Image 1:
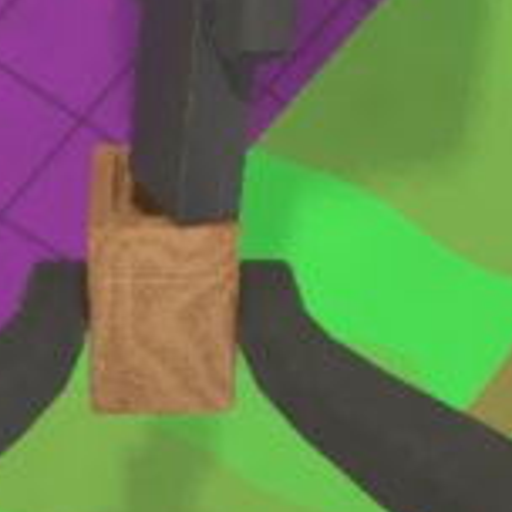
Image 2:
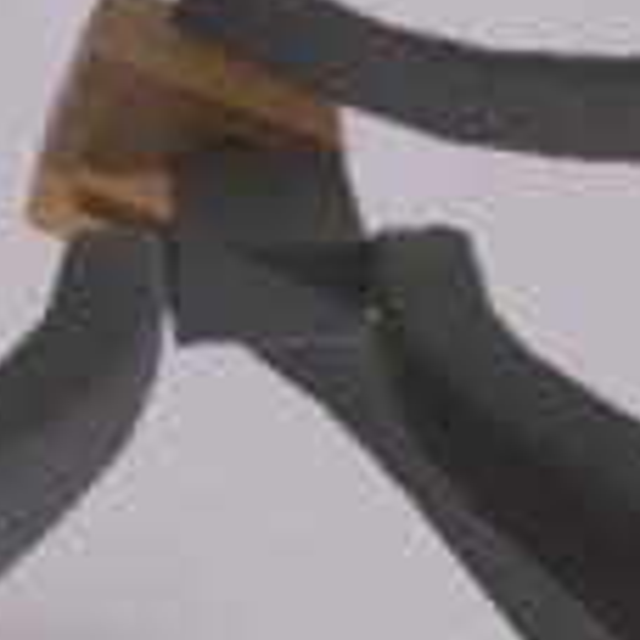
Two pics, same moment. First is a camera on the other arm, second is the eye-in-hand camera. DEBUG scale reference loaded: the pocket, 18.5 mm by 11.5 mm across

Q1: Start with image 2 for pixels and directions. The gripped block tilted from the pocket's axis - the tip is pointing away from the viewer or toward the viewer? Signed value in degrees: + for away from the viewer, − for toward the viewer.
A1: 4
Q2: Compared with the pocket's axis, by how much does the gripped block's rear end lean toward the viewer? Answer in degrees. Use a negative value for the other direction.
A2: 4
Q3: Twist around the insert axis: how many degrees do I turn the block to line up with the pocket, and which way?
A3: 23°, clockwise
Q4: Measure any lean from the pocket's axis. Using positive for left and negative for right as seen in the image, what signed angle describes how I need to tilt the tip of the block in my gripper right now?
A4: -2°
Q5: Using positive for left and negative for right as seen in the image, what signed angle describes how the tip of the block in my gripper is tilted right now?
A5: 2°
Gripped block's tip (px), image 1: (181, 195)
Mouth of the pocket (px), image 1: (161, 183)
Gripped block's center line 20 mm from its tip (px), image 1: (197, 28)
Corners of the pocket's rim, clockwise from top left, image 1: (114, 153), (206, 152), (214, 216), (112, 217)
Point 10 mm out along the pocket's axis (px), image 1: (162, 104)
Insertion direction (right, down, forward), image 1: [0.00, 0.94, 0.33]
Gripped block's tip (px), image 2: (255, 190)
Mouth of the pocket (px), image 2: (186, 185)
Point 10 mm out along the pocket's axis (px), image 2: (184, 230)
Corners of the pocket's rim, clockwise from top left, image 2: (110, 88), (311, 165), (260, 280), (61, 206)
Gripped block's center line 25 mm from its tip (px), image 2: (271, 292)
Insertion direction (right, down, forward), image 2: [-0.04, -0.25, 0.97]
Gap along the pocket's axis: 1.0 mm
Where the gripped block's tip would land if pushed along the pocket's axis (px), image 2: (255, 186)
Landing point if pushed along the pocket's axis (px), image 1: (181, 202)
